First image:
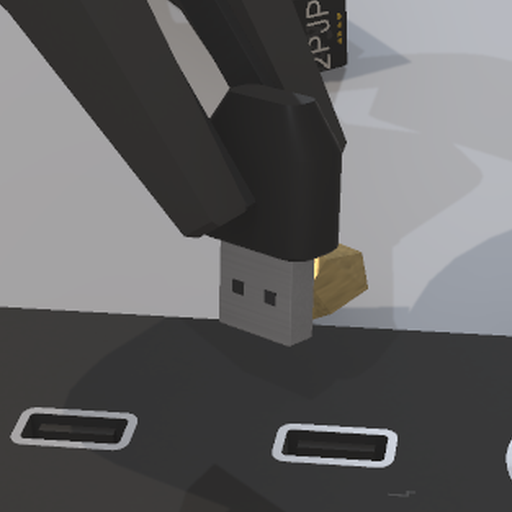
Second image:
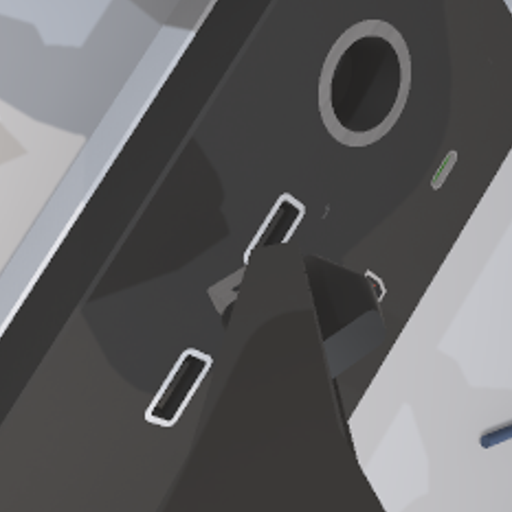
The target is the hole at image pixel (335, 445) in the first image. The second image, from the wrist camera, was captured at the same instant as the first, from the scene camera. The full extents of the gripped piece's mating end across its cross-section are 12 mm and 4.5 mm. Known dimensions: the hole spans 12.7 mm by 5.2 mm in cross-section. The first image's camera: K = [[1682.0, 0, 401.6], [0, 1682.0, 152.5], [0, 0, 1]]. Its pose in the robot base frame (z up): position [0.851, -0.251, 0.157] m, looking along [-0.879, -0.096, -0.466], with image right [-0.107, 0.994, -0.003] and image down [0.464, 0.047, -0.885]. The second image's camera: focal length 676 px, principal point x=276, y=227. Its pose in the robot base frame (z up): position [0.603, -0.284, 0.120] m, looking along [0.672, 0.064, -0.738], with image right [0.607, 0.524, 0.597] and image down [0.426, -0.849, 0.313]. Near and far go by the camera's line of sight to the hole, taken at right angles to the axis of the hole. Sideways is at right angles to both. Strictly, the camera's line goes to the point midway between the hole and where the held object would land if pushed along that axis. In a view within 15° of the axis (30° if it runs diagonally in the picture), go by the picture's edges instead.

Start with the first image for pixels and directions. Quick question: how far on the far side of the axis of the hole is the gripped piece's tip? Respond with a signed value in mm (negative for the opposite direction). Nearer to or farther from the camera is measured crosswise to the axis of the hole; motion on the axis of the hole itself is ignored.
11.3
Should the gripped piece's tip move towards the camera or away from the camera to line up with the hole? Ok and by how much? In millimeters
towards, 11.3 mm
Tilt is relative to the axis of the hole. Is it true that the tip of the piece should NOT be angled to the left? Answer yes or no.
yes
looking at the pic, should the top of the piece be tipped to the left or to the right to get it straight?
left
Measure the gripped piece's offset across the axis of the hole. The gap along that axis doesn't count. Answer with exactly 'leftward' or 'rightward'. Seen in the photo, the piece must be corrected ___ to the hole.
rightward
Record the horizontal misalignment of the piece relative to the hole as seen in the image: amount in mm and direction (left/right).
8.2 mm left
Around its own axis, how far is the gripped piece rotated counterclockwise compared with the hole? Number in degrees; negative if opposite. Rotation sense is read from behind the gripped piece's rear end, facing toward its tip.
-31
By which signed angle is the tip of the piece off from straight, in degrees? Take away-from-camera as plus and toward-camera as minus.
-11°
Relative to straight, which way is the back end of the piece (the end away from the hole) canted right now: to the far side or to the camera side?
Far side
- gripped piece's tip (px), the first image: x=264, y=330
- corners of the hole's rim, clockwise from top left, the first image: x=287, y=429, x=388, y=435, x=384, y=462, x=280, y=455
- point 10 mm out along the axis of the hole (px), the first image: x=333, y=378
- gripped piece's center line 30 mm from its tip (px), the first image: x=271, y=99
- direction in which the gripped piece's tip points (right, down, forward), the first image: [-0.05, 0.96, 0.28]
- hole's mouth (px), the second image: x=274, y=233
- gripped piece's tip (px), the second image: x=242, y=281
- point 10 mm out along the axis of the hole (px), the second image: x=308, y=252
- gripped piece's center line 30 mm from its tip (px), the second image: x=346, y=343
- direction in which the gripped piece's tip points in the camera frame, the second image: [-0.48, -0.19, 0.86]
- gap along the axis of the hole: 9.9 mm
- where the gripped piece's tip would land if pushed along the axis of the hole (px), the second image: x=210, y=260
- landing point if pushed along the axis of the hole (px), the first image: x=268, y=394
